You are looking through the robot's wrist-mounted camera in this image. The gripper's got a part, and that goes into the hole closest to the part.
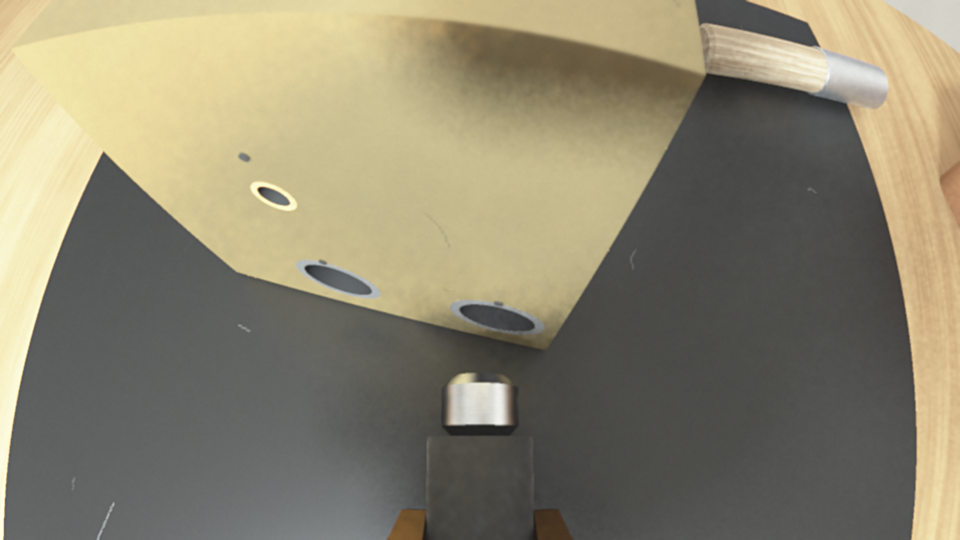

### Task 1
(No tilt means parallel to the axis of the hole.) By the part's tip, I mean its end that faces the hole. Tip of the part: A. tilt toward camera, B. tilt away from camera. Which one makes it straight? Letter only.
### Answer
A
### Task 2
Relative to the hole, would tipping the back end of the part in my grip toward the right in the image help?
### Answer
No
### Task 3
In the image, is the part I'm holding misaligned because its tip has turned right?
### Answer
No
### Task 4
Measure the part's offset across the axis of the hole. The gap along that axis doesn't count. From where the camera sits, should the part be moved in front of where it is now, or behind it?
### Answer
in front
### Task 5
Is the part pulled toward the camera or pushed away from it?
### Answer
pushed
